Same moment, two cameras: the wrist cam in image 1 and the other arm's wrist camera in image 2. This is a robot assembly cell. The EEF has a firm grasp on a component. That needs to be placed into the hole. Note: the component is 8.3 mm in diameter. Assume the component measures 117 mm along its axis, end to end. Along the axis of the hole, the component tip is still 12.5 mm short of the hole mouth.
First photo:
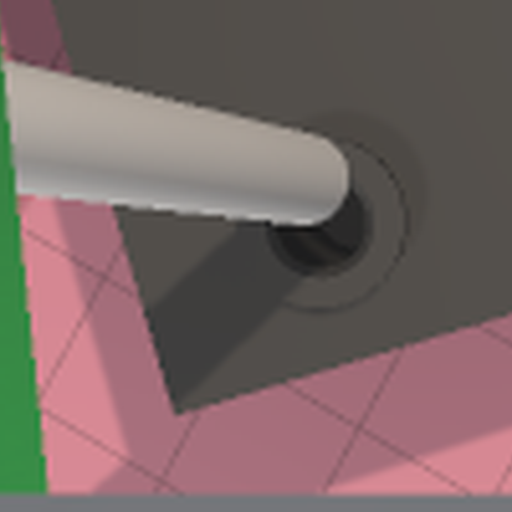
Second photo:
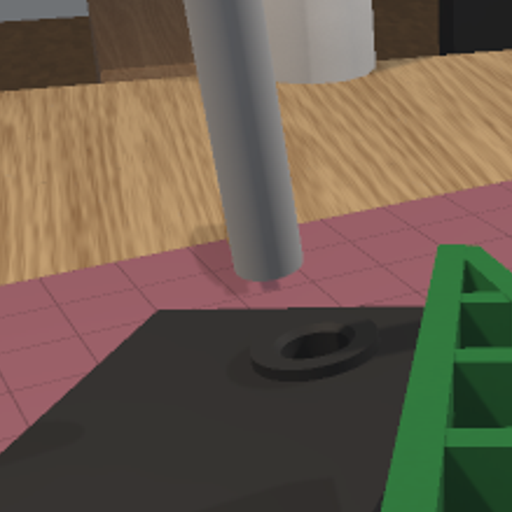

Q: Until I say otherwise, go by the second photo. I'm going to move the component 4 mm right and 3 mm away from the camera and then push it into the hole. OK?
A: No. Swing the component's tail end 9° away from the camera, pivoting on its tip. Then make that move, and push it straight in.
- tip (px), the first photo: (304, 179)
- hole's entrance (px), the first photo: (320, 223)
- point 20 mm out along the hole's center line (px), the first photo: (285, 237)
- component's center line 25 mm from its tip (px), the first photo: (219, 164)
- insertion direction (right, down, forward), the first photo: [0.03, 0.03, 1.00]
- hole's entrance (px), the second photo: (314, 340)
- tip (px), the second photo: (269, 263)
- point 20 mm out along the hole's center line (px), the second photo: (285, 192)
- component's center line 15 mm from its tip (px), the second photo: (249, 151)
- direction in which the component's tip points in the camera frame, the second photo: [0.06, 0.86, 0.50]
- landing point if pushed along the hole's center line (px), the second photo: (287, 356)
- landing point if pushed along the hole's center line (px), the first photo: (325, 173)
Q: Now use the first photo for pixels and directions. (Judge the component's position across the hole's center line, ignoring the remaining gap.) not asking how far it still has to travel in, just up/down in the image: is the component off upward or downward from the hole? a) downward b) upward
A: b
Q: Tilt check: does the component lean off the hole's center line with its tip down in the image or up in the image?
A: down
